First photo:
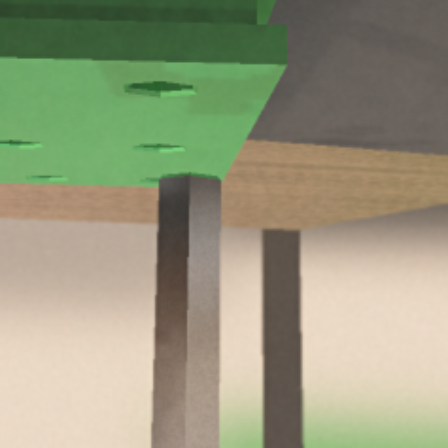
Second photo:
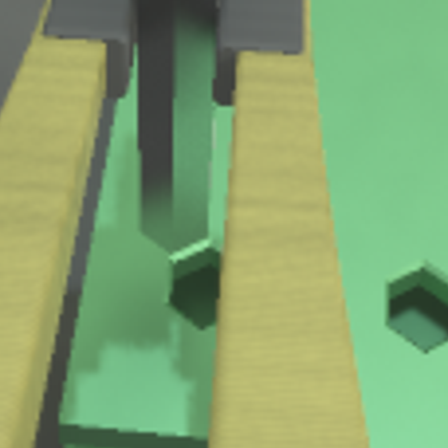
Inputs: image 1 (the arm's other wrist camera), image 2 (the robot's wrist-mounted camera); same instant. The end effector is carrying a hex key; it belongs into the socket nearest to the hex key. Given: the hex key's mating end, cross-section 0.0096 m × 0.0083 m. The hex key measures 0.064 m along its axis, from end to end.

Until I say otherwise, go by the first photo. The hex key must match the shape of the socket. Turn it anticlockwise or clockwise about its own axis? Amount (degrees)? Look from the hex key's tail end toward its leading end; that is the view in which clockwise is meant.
2 deg clockwise

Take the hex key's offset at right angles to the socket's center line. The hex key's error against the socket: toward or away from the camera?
Away

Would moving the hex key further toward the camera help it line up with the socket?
Yes

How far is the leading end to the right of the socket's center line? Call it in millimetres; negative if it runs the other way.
4.3

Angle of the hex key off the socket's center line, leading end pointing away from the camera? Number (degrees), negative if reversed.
4

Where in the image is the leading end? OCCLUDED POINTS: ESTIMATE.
(189, 178)

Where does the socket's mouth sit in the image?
(160, 89)

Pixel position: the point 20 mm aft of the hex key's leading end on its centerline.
(187, 334)

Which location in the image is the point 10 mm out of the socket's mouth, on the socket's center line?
(158, 162)

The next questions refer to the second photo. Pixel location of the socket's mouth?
(206, 282)

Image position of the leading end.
(175, 216)

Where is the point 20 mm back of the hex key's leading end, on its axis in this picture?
(177, 132)

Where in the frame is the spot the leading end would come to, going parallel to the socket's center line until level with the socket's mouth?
(174, 268)

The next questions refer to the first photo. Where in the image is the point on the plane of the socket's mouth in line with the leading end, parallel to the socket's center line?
(191, 92)

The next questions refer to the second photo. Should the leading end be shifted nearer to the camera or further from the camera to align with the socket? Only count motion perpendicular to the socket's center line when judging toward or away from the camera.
Nearer

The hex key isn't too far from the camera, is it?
Yes, it is.

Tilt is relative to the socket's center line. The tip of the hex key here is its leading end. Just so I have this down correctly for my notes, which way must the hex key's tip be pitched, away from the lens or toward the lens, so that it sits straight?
Toward

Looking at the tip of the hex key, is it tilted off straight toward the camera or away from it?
Away
